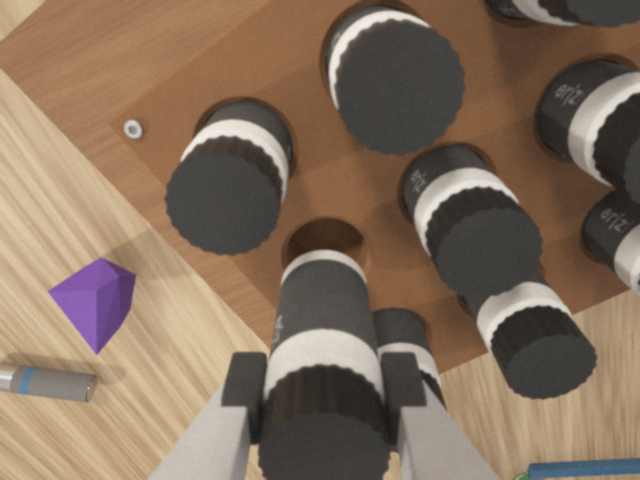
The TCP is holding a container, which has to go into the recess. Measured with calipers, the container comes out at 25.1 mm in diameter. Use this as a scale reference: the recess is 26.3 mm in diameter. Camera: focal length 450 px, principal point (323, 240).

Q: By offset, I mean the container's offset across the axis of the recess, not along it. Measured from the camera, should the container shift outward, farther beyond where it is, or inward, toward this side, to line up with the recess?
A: Inward
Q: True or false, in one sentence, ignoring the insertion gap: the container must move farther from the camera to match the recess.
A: False, it must not move farther from the camera.
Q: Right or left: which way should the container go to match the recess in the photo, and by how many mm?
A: Right, 1.4 mm
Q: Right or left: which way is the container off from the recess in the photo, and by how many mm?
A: Left, 1.4 mm
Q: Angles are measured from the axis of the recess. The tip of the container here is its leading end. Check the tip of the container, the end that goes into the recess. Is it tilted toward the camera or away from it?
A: Away from it
